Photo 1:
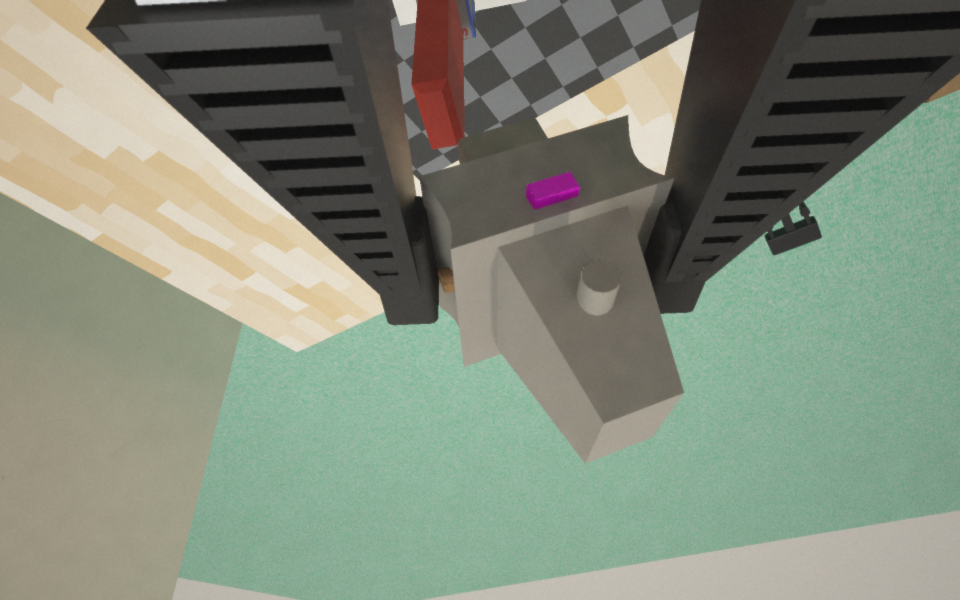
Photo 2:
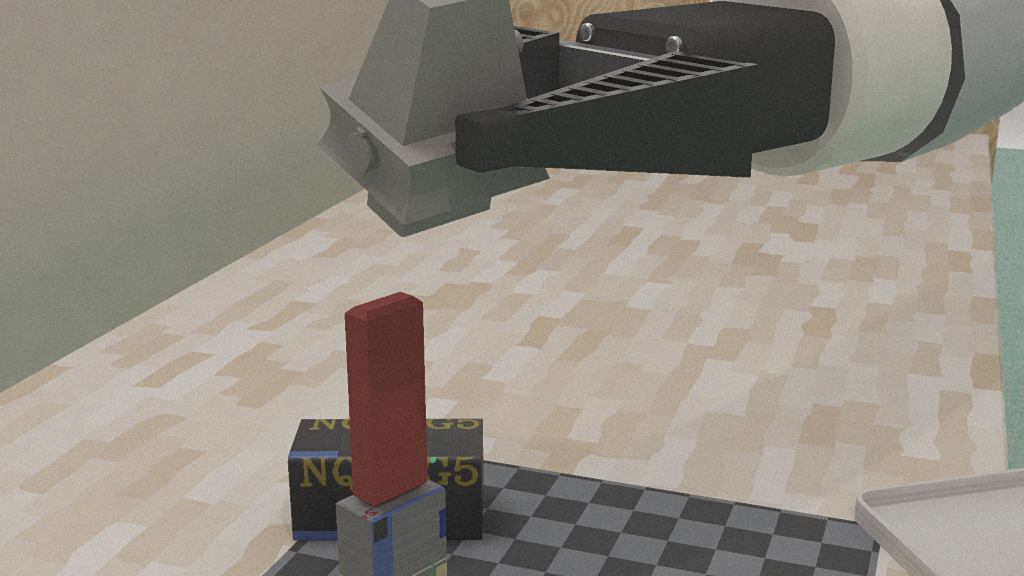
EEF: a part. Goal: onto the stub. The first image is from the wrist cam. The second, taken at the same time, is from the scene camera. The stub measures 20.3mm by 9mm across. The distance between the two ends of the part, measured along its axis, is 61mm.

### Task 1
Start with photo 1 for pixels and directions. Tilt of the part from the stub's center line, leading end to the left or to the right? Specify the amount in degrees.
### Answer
19 deg left

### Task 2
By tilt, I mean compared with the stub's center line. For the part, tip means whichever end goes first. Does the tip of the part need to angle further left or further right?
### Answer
Further right

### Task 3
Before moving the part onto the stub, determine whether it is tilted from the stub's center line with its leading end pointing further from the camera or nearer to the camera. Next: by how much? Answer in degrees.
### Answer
5 deg nearer

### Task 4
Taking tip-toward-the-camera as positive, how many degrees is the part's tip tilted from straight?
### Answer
5 degrees

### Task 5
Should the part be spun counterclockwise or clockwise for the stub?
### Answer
Counterclockwise

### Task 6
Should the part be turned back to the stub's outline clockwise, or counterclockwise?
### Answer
counterclockwise

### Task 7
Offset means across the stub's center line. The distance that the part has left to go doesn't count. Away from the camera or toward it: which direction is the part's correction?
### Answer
Away from the camera.
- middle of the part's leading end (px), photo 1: (497, 175)
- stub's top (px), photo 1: (439, 120)
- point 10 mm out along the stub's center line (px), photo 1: (438, 146)
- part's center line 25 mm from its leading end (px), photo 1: (544, 265)
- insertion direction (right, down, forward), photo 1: [-0.02, -0.81, 0.59]
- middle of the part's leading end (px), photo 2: (428, 207)
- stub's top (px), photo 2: (384, 301)
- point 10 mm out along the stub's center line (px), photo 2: (382, 265)
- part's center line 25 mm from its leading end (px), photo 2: (437, 123)
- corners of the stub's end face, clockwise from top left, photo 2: (353, 306), (400, 291), (413, 295), (367, 311)
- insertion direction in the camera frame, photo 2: [0.00, 0.95, 0.33]
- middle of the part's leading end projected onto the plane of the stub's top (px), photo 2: (431, 309)
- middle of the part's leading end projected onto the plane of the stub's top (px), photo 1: (492, 97)
